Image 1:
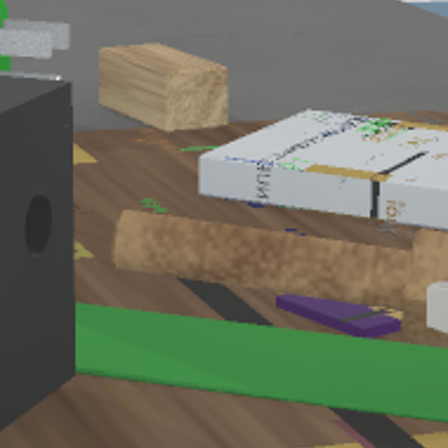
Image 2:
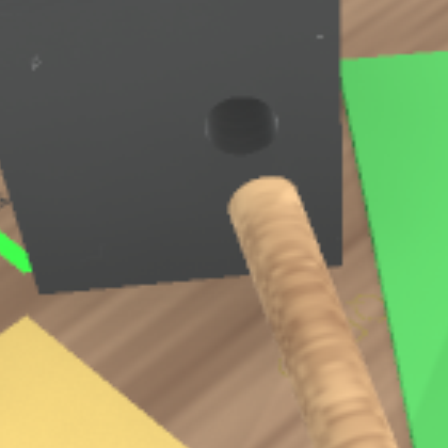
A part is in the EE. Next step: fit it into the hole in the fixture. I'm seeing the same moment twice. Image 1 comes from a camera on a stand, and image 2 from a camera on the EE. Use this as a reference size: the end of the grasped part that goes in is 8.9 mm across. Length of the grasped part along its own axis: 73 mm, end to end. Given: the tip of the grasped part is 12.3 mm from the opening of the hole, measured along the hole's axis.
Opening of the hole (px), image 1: (38, 224)
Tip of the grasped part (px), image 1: (117, 238)
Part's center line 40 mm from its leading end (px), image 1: (380, 277)
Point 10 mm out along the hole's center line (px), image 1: (99, 231)
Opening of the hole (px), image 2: (241, 126)
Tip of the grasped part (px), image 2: (261, 198)
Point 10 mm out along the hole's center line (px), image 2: (247, 179)
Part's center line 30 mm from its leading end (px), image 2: (334, 392)
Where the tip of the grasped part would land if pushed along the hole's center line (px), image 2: (253, 133)
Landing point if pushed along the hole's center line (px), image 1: (42, 229)
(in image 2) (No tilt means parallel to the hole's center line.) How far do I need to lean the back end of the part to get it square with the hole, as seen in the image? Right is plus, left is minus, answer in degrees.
-11°
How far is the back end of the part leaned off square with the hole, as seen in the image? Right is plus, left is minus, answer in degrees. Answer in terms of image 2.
11°
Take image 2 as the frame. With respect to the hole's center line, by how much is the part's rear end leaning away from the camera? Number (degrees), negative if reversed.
5
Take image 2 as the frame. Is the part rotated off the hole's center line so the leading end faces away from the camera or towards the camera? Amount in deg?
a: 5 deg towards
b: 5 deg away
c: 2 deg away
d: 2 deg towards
a
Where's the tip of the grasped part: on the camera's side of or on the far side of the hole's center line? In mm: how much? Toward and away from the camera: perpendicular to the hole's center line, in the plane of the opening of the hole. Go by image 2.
Far side, 1.3 mm
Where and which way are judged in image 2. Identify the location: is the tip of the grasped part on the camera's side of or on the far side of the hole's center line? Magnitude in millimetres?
Far side, 1.3 mm
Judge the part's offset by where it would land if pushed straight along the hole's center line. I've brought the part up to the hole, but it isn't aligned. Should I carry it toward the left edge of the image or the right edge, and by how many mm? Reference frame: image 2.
The left edge, 1.5 mm
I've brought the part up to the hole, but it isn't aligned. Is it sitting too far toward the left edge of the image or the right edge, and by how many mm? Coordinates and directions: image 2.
The right edge, 1.5 mm
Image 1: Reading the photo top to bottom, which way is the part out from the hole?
Toward the bottom
